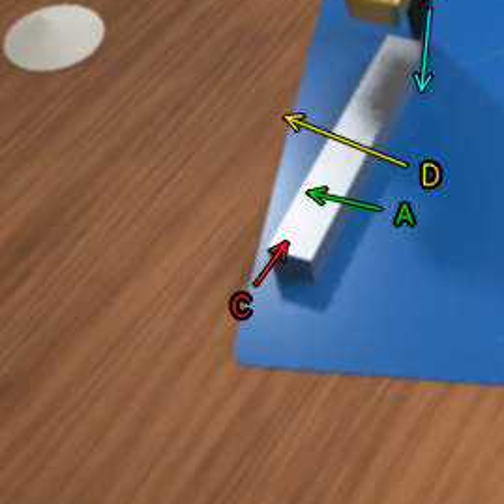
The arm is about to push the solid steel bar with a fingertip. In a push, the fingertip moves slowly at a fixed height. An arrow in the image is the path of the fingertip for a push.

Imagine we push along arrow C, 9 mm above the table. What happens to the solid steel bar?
It slides along with almost no turn.
